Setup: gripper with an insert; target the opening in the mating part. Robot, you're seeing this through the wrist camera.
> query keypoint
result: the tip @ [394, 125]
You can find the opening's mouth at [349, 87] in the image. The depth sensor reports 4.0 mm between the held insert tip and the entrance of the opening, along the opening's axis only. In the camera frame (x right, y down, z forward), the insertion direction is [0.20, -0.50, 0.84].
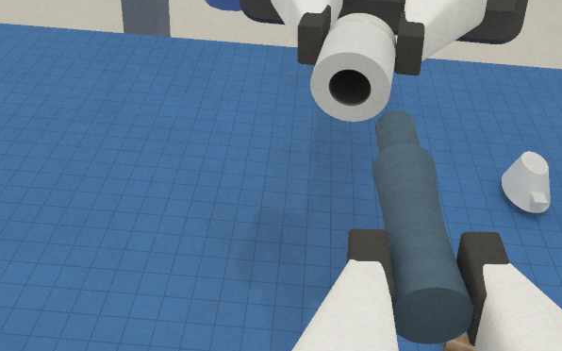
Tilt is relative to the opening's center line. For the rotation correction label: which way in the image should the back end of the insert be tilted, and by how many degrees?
Left, 10°
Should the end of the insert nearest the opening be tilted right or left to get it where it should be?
right
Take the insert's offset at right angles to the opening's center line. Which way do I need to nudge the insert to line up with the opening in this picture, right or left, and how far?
Left, 14.9 mm
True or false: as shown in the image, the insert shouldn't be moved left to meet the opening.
False
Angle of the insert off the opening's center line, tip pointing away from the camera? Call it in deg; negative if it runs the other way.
2
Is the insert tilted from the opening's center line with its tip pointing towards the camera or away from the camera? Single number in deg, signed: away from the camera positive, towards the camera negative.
2
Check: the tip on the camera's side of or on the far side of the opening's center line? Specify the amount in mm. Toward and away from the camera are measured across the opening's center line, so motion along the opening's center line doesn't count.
7.4 mm to the far side
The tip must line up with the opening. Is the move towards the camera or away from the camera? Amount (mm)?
7.4 mm towards
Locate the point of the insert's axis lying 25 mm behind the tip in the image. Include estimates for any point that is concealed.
[405, 180]
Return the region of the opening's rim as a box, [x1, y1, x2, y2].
[330, 70, 369, 104]
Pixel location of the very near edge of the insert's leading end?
[398, 110]
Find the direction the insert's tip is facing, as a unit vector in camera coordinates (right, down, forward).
[0.03, -0.50, 0.87]
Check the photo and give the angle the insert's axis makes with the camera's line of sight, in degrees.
35
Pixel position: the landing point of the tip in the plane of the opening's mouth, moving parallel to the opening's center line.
[395, 118]
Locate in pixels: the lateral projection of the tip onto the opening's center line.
[347, 94]
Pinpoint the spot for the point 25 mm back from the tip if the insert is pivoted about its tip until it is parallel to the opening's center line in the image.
[387, 180]
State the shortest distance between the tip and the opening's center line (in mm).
16.7
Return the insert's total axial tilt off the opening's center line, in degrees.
10
